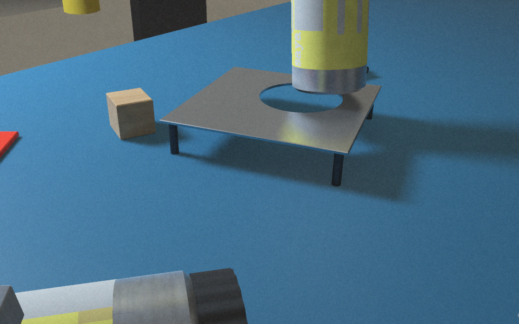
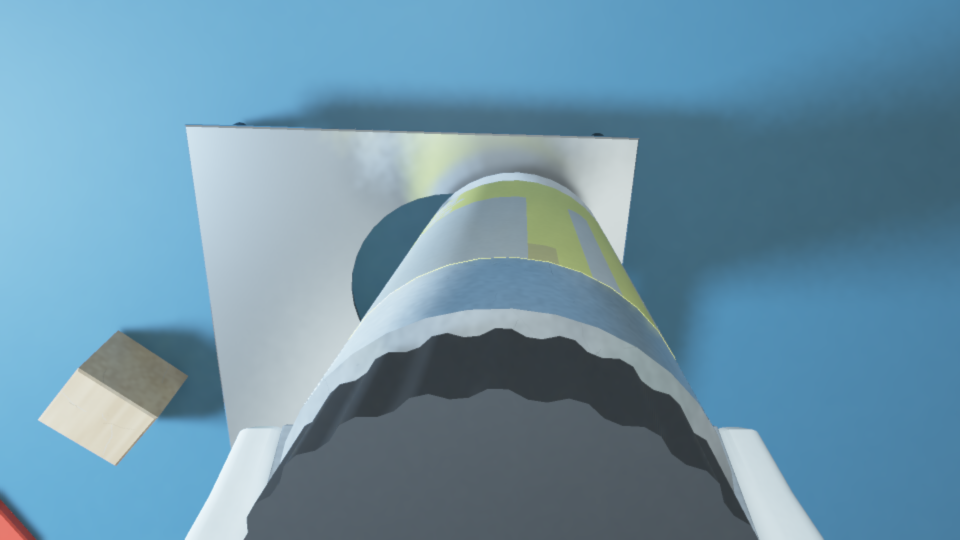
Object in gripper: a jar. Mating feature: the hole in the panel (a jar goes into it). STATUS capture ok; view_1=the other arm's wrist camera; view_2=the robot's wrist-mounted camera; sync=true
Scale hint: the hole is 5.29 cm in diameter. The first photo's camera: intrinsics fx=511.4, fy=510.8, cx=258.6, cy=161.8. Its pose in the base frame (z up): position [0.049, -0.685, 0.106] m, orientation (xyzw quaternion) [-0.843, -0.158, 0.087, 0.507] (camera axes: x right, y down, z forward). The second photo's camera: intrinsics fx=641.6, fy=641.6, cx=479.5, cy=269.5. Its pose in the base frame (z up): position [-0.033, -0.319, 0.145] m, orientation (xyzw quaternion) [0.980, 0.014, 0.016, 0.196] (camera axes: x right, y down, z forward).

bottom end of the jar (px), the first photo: (328, 87)
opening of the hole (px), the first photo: (300, 96)
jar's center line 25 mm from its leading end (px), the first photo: (329, 47)
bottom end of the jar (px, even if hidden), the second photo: (513, 264)
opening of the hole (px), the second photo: (452, 290)
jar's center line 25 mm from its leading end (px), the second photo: (512, 295)
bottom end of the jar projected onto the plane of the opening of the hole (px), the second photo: (512, 256)
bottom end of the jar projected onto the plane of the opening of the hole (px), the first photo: (328, 94)
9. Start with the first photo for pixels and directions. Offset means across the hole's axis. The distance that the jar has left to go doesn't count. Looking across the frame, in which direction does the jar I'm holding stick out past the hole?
To the right.
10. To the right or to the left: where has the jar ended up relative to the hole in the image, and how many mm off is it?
To the right, 17.2 mm
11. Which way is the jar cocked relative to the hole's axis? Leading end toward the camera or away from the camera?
toward
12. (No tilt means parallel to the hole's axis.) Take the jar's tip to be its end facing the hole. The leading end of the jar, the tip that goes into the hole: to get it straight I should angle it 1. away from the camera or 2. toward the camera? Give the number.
1
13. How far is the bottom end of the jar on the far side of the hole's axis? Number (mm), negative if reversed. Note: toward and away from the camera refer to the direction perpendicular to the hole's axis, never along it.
5.9
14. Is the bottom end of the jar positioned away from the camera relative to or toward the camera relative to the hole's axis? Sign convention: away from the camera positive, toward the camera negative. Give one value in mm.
5.9
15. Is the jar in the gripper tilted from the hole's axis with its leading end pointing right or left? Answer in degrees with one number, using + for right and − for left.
4
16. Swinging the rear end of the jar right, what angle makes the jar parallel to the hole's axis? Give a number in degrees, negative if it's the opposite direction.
4
